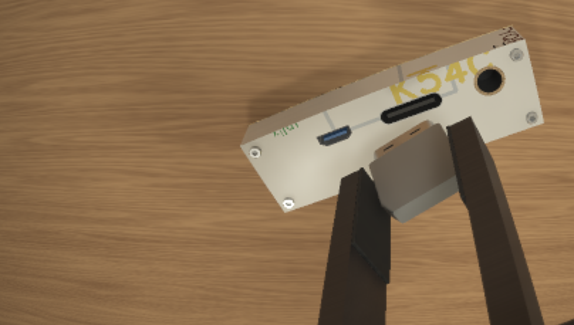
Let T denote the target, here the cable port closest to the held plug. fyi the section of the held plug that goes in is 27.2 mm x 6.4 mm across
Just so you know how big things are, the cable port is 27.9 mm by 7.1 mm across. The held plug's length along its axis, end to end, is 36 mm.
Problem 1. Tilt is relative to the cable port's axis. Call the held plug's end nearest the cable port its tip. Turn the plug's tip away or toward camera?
away
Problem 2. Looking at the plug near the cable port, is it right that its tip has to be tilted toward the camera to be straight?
No
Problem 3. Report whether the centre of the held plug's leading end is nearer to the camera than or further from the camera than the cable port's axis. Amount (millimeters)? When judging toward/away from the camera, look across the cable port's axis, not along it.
1.7 mm further
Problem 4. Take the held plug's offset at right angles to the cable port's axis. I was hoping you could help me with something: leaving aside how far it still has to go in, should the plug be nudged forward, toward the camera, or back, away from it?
forward
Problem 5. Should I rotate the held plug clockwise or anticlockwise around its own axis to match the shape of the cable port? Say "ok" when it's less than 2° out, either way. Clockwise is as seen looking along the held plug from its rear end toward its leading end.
clockwise
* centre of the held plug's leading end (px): (403, 140)
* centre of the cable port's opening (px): (411, 108)
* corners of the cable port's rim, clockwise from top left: (378, 112), (438, 90), (443, 104), (384, 125)
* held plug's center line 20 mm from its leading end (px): (417, 171)
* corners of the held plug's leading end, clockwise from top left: (370, 152), (429, 117), (436, 128), (378, 162)
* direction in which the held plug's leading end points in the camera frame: [-0.23, -0.61, 0.76]
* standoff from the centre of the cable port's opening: 22.2 mm
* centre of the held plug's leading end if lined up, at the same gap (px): (416, 134)
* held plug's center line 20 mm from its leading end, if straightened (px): (407, 169)
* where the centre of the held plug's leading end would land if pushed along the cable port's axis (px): (399, 114)
